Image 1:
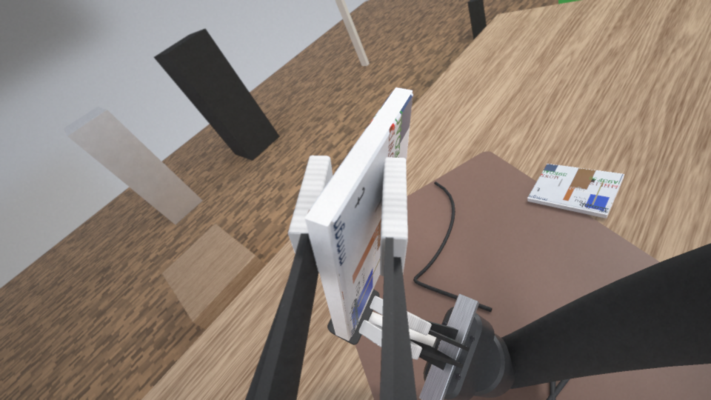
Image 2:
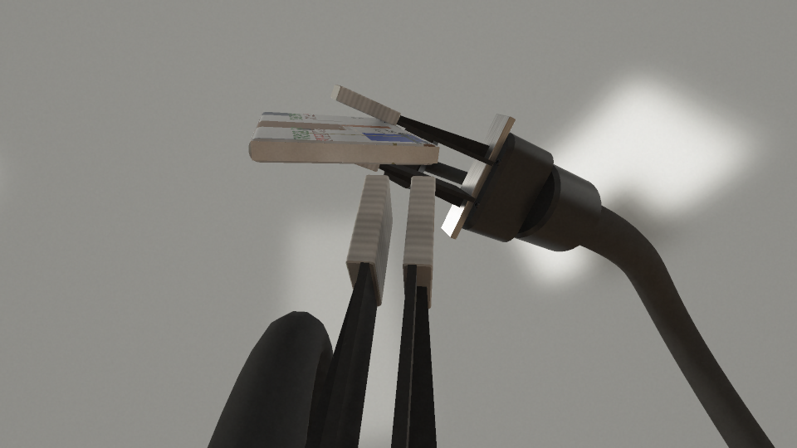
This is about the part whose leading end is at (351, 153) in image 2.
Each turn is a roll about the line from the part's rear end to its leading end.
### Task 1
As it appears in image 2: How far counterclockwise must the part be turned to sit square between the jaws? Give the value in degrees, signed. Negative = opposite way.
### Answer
-19
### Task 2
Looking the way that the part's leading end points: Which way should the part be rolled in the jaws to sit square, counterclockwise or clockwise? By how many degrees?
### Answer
counterclockwise, 19°
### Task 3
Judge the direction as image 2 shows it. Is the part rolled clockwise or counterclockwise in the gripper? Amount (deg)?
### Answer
counterclockwise, 19°
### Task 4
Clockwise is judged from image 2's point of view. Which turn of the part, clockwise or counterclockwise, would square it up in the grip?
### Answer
clockwise
